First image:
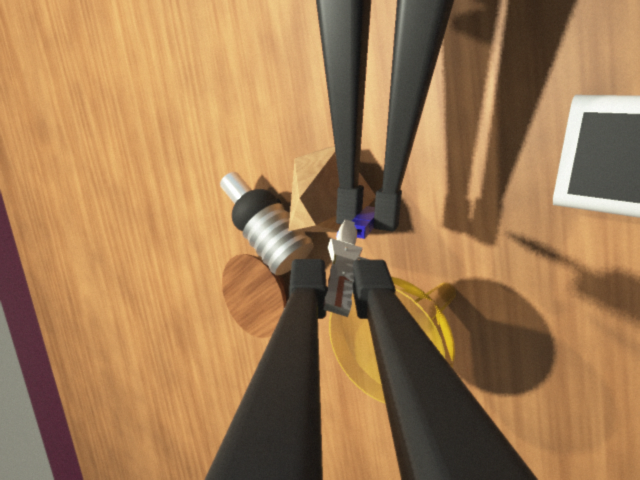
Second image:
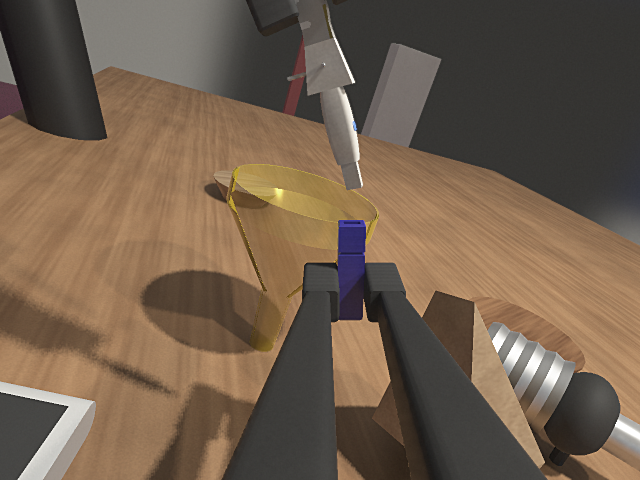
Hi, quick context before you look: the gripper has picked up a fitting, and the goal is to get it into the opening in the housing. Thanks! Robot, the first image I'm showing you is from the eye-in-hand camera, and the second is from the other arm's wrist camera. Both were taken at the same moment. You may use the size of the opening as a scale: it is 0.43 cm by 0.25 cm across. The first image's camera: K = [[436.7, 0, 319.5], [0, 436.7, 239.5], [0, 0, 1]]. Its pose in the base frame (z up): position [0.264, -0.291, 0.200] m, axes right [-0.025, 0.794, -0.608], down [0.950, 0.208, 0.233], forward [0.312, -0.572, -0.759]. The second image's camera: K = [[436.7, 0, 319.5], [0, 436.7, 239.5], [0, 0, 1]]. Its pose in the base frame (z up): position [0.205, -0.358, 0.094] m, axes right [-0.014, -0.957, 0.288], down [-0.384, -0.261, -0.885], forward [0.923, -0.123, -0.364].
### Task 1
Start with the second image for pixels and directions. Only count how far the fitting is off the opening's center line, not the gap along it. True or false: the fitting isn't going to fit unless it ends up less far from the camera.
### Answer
False
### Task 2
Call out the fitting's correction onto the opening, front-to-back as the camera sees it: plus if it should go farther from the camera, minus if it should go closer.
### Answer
+7.2 mm
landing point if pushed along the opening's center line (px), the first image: [357, 214]
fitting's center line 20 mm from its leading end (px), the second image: [335, 104]
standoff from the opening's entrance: 11.1 mm
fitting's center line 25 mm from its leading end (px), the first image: [345, 249]
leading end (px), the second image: [354, 188]
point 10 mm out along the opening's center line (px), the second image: [352, 185]
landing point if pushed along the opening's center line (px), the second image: [353, 231]
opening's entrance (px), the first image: [356, 231]
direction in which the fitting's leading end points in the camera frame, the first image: [0.11, -0.37, 0.92]
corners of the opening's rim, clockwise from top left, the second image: [343, 221], [359, 221], [360, 223], [343, 223]
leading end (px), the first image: [348, 222]
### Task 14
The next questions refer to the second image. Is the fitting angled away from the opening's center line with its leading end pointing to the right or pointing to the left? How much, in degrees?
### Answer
right, 15 deg
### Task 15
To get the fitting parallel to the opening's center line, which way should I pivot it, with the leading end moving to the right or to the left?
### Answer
left
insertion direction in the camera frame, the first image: [0.35, -0.33, 0.88]
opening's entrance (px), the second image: [351, 222]
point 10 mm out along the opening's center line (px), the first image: [348, 240]
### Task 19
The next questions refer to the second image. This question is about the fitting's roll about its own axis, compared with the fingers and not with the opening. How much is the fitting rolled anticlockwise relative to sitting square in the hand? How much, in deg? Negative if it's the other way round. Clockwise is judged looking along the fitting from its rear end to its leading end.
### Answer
-15
